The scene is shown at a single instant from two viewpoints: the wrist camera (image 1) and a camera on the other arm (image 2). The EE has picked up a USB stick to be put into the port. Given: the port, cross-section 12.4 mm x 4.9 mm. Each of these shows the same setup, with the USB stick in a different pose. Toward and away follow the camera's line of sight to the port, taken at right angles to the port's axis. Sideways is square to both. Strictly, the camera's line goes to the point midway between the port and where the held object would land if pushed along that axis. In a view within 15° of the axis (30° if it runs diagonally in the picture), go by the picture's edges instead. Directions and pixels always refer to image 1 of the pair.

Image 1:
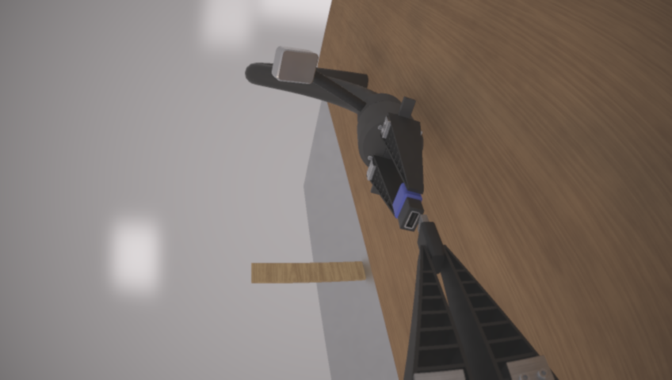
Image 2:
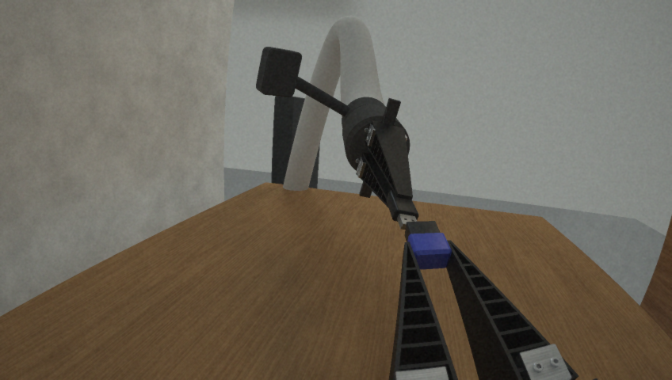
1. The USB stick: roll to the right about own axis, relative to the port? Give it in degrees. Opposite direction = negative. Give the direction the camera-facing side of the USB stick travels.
-15
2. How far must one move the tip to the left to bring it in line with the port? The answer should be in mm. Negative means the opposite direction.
5.9
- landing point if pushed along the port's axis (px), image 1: (420, 216)

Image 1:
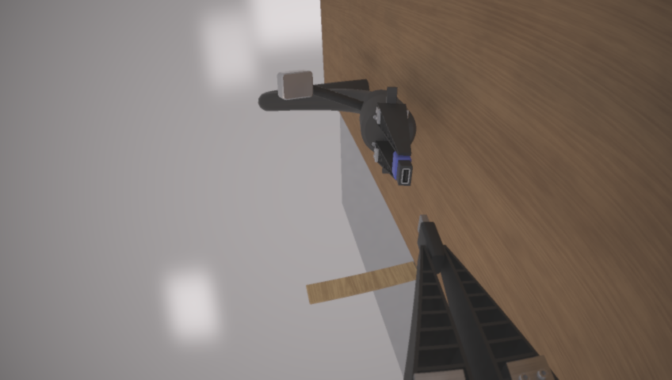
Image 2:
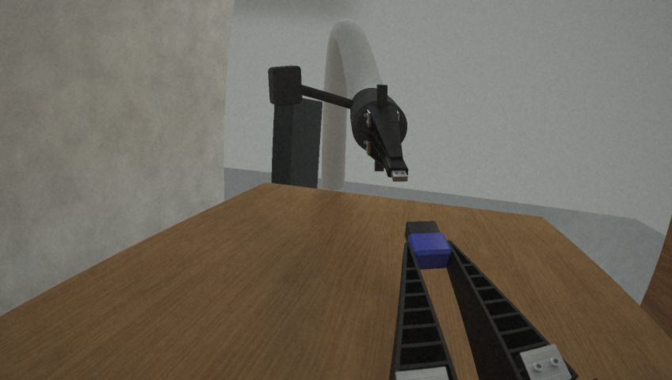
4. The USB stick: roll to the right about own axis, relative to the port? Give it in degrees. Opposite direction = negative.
0
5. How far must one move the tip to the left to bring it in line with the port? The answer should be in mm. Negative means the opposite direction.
0.0
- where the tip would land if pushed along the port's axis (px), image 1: (405, 176)

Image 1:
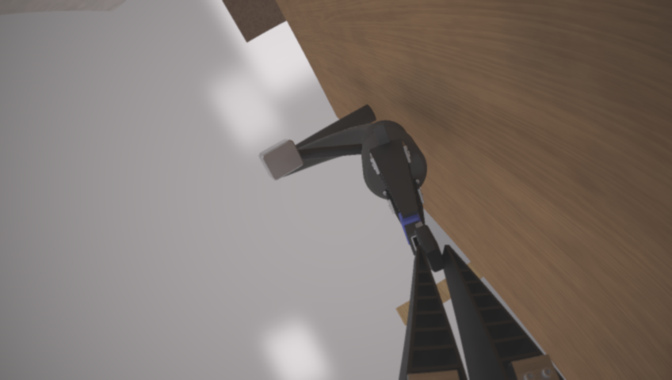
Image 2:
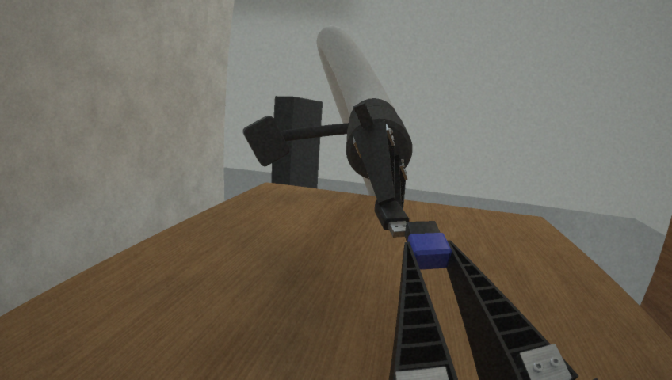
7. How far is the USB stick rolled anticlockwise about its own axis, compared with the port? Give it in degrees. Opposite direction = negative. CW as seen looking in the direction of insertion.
3
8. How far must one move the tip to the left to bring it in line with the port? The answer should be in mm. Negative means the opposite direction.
4.8
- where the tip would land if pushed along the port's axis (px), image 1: (420, 229)

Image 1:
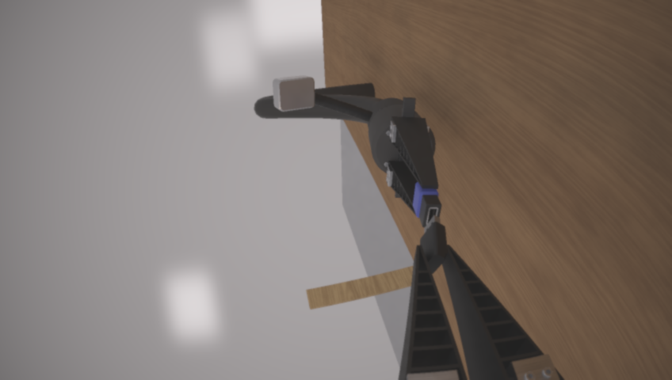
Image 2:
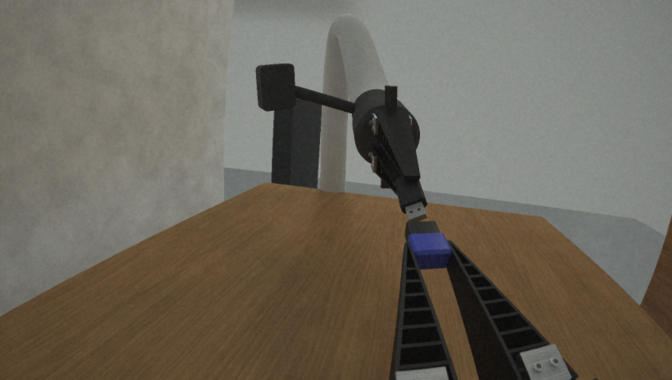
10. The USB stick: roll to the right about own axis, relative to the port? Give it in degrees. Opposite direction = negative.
24
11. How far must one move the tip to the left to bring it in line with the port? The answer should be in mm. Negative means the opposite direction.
-1.6
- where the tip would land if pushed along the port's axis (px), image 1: (429, 216)
